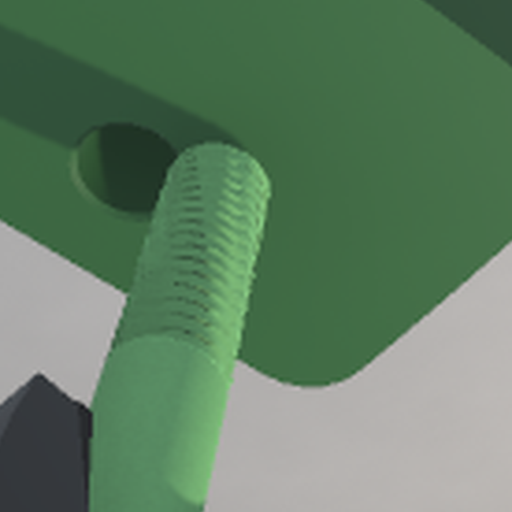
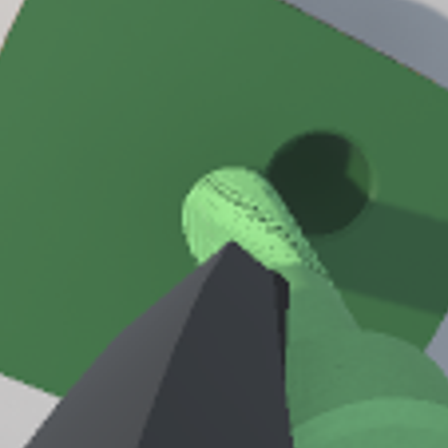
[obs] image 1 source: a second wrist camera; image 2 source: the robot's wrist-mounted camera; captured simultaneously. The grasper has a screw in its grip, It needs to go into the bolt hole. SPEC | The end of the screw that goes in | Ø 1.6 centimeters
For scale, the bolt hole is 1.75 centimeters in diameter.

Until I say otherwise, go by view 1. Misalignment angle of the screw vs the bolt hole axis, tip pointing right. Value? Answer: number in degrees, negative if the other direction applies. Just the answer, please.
-1
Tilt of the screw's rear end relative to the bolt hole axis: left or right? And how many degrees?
1 degree right
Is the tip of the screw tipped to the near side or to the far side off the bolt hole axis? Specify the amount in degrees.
1 degree to the far side
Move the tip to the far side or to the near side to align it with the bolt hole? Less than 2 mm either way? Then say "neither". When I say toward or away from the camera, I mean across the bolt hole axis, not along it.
far side
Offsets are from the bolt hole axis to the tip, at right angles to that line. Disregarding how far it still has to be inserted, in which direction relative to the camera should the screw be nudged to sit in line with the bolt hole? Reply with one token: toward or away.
away
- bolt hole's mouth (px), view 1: (127, 173)
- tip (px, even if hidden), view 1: (218, 183)
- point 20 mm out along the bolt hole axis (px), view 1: (94, 253)
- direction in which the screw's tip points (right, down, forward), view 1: [0.24, -0.64, 0.73]
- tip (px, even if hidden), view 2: (231, 213)
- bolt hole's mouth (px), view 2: (320, 186)
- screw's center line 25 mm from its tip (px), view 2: (257, 272)
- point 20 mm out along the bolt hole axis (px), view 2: (353, 226)
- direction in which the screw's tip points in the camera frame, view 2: [-0.20, -0.23, 0.95]
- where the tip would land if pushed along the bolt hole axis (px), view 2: (229, 208)
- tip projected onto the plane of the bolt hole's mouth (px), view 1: (221, 174)
